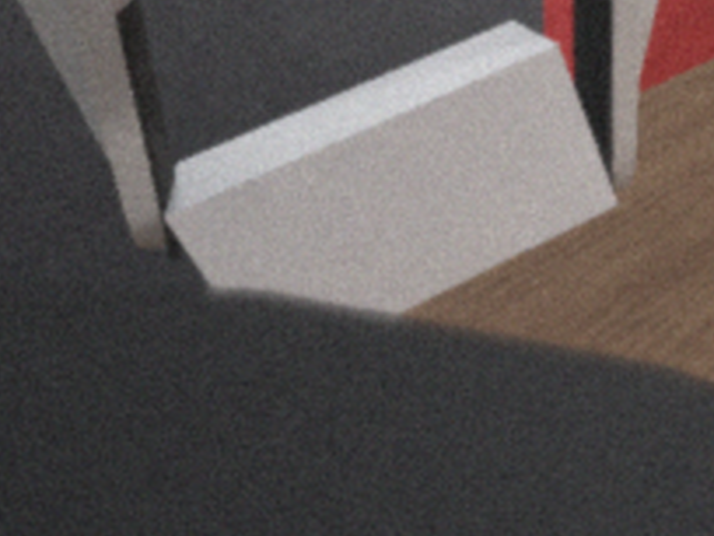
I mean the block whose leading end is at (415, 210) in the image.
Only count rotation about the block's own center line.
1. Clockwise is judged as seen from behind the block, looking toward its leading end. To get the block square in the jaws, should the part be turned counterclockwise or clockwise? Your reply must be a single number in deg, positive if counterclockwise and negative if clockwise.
+19.9
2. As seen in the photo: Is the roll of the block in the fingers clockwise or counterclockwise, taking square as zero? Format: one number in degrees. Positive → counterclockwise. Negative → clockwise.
+19.9
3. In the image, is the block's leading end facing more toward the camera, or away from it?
Toward
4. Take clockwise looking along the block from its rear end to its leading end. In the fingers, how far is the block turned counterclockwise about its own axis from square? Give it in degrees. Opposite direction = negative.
-19.9
